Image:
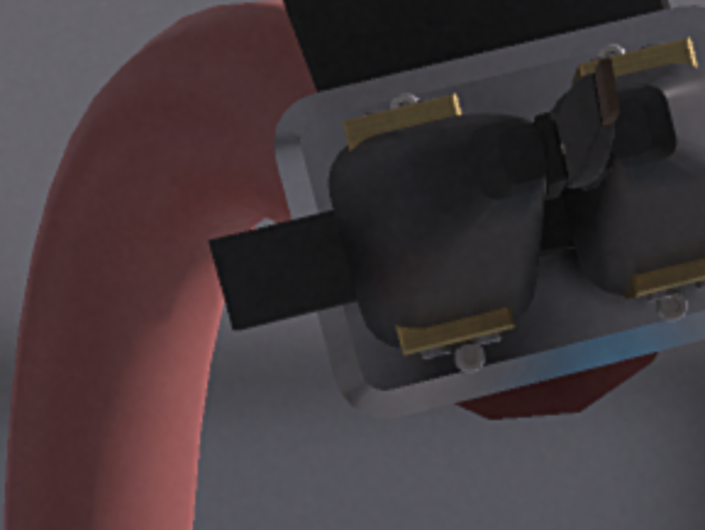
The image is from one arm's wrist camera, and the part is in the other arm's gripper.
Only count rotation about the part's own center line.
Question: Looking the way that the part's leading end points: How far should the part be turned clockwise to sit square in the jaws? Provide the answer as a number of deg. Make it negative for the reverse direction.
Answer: 4.7
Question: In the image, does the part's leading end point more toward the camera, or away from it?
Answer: toward
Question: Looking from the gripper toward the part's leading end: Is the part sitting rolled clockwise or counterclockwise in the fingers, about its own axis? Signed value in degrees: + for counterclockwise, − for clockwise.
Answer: 4.7
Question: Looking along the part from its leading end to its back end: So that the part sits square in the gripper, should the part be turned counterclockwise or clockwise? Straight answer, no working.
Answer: counterclockwise
